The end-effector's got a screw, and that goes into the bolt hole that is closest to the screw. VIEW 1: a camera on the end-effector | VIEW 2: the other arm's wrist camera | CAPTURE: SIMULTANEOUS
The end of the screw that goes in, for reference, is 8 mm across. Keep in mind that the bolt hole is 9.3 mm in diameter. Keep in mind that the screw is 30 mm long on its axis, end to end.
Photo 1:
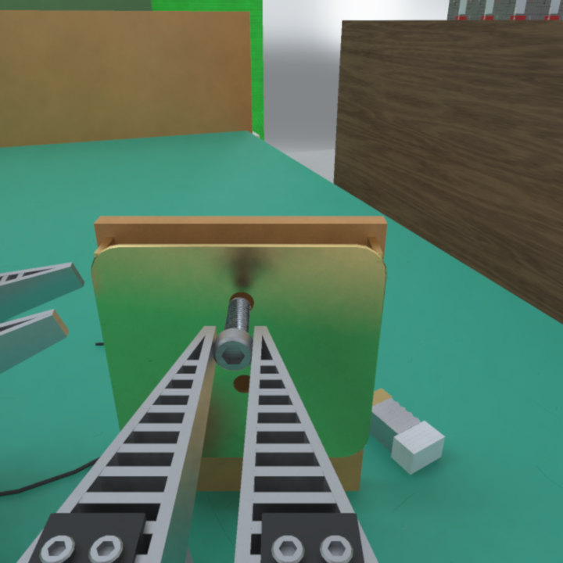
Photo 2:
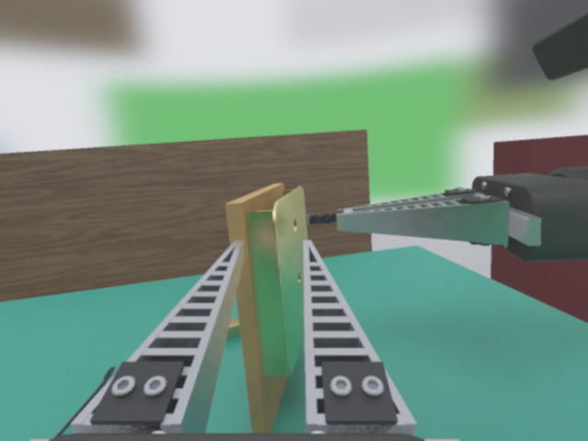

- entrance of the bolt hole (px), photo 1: (241, 302)
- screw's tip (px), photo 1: (239, 306)
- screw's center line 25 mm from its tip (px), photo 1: (234, 346)
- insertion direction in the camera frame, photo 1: [0.00, -0.46, 0.89]
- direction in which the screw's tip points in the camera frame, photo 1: [0.00, -0.46, 0.89]
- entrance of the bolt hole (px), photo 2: (295, 225)
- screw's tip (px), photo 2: (308, 219)
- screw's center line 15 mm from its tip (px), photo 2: (330, 218)
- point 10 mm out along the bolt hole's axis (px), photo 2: (309, 225)
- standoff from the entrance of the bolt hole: 10 mm
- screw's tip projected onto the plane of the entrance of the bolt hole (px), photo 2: (294, 220)
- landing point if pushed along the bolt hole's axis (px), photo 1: (241, 293)

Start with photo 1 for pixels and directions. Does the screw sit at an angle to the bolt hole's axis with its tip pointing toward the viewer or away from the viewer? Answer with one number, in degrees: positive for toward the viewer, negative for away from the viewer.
0.0

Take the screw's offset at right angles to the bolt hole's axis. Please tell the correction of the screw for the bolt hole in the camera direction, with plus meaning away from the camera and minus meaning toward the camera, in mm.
+4 mm
